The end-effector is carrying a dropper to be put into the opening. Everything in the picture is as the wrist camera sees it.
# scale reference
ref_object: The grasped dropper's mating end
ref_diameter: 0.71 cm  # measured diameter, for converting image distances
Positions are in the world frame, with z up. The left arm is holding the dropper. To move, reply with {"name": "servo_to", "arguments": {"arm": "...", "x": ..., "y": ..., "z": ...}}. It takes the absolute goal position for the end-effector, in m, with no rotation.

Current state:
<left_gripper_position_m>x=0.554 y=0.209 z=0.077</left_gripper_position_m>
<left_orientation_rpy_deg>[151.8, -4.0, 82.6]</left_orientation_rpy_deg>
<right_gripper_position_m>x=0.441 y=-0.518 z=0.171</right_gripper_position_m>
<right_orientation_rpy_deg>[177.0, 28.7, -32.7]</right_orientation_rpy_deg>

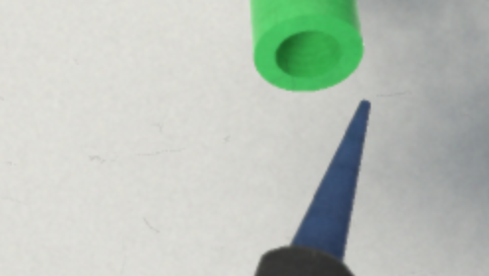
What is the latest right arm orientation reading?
[177.0, 28.7, -32.7]

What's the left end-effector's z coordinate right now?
0.077 m

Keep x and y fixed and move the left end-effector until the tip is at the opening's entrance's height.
{"name": "servo_to", "arguments": {"arm": "left", "x": 0.554, "y": 0.209, "z": 0.074}}
